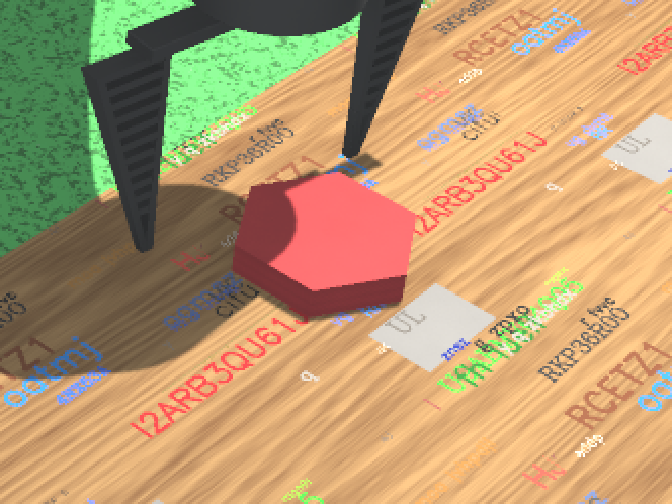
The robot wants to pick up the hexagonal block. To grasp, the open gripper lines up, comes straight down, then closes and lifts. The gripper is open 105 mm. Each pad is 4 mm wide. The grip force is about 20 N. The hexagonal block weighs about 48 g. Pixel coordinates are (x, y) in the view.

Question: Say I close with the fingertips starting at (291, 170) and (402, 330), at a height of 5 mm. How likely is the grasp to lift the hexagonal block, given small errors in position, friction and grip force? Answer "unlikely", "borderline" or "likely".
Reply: likely
